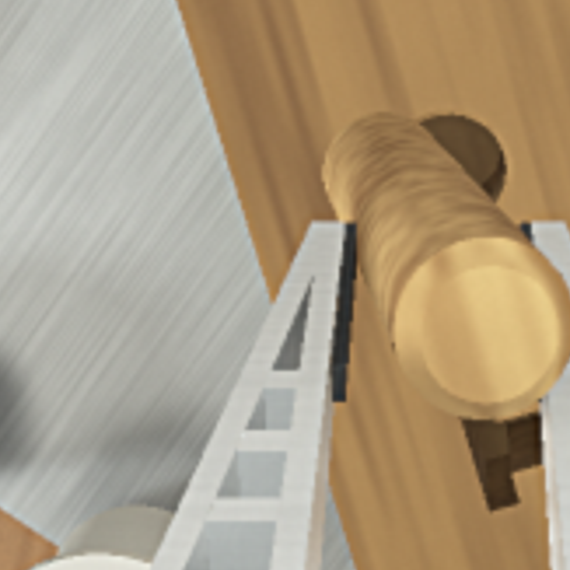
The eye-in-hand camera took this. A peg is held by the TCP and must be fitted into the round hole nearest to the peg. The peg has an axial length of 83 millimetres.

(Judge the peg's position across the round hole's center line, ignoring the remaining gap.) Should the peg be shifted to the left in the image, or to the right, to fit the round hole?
It should be shifted to the right.
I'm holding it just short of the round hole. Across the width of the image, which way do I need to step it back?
To the right.
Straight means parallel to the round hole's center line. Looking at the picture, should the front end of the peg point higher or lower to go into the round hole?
higher
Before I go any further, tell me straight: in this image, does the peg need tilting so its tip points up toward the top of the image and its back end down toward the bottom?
Yes
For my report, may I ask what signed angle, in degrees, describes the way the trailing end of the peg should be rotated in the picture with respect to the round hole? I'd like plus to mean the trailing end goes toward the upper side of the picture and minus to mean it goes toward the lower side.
-2°
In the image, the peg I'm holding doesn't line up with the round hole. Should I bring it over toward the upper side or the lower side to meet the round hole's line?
lower
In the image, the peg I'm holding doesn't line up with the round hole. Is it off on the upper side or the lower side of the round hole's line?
upper
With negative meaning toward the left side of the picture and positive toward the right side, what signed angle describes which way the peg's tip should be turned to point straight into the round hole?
+8°
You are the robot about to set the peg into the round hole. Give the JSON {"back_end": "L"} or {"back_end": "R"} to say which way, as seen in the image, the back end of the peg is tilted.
{"back_end": "R"}
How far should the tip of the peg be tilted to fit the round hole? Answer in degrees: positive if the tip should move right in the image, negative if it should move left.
+8°
